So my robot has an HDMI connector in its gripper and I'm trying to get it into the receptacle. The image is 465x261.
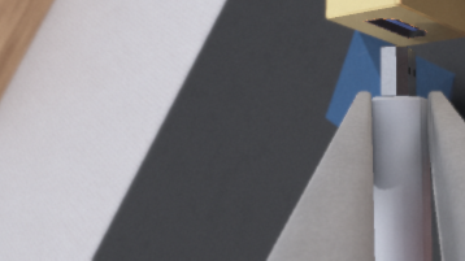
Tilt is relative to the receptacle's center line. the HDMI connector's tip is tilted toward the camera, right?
yes
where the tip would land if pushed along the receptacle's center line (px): (399, 30)
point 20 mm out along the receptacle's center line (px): (400, 137)

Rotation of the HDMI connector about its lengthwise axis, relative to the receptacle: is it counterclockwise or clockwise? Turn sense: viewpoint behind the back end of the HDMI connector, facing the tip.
clockwise

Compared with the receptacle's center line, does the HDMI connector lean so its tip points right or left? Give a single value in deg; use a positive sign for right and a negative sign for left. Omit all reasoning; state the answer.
-1
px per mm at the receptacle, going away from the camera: 1.4
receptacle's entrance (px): (399, 27)
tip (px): (399, 49)

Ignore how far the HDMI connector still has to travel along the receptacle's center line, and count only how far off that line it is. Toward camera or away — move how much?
2.2 mm toward the camera.

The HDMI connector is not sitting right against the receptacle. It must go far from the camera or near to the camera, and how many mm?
Near to the camera, by 2.2 mm.
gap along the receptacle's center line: 3.5 mm
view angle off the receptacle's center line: 75 degrees
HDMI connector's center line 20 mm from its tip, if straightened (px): (400, 159)
